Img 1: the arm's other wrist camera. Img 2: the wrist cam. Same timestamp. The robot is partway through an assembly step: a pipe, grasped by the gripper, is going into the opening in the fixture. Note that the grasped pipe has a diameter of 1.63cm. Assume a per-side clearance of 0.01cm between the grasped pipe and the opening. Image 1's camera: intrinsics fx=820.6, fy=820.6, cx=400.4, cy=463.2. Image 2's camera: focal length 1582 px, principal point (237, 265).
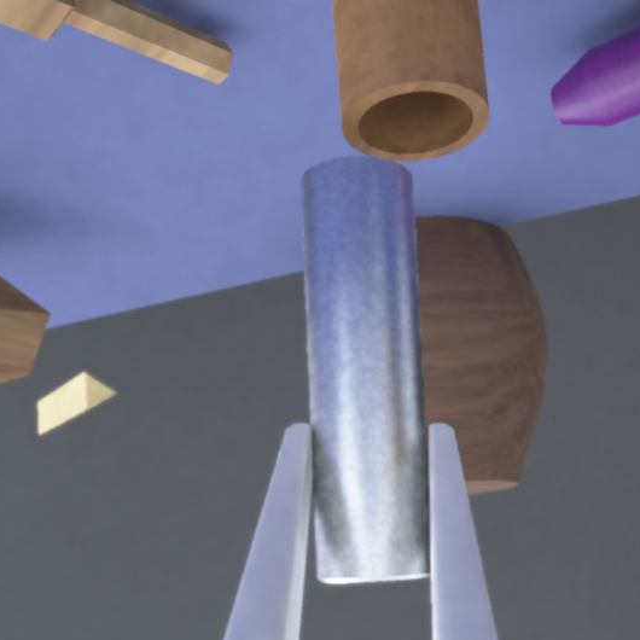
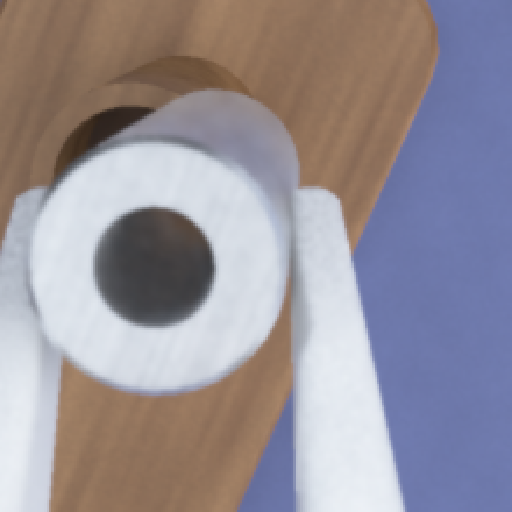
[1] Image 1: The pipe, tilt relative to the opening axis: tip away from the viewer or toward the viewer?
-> toward

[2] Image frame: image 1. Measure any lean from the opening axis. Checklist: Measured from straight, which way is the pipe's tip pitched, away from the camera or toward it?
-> The tip is pitched 2.0° toward the camera.

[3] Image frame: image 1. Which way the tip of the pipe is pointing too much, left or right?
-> It points too much to the right.

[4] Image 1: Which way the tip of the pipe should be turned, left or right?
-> It should be turned to the left.

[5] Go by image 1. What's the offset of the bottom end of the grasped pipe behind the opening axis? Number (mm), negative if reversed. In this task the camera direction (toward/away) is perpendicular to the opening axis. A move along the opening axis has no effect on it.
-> 2.1

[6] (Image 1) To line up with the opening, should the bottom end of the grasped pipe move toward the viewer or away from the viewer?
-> toward

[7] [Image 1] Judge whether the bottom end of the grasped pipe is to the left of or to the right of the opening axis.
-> left

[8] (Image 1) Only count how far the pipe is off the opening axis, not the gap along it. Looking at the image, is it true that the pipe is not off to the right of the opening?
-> Yes

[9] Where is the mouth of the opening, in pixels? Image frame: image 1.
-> (415, 124)

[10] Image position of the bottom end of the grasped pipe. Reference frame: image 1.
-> (356, 182)

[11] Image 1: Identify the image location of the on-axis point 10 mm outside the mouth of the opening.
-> (421, 190)

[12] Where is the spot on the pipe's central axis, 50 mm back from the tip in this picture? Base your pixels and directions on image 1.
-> (373, 527)

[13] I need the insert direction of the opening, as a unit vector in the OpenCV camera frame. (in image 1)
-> [-0.08, -0.99, 0.13]

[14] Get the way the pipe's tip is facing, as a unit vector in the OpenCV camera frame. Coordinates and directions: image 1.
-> [-0.05, -0.99, 0.09]

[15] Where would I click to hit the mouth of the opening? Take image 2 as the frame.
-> (132, 187)

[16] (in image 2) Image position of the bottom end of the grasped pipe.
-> (215, 174)

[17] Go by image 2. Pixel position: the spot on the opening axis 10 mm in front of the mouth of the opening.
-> (117, 202)

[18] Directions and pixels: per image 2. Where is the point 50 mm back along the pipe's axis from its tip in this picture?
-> (165, 250)

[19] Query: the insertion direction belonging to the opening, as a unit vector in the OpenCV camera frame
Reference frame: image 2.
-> [0.08, -0.19, 0.98]

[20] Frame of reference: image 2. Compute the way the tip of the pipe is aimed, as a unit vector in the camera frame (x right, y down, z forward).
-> [0.05, -0.16, 0.99]

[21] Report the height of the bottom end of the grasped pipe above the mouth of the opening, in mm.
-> 6.8 mm

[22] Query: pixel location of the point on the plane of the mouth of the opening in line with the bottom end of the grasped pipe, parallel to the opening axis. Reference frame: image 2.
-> (221, 165)

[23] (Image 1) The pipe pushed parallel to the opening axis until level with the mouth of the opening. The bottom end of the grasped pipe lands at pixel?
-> (353, 138)

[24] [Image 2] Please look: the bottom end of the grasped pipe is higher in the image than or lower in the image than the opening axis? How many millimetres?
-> higher, 2.4 mm
